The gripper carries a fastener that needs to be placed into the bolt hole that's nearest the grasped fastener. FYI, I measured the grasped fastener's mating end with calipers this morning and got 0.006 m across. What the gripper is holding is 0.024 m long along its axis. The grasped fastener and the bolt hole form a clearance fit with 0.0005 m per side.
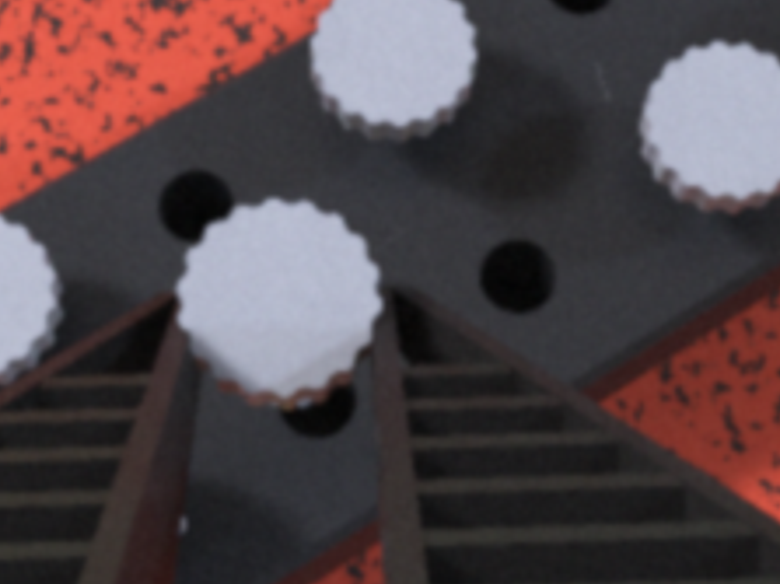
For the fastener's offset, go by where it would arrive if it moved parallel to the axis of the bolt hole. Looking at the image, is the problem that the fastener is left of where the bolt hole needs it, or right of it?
It's left of it.
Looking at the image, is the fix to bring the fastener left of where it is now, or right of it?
The fix is to bring it right.
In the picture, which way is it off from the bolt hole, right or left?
left
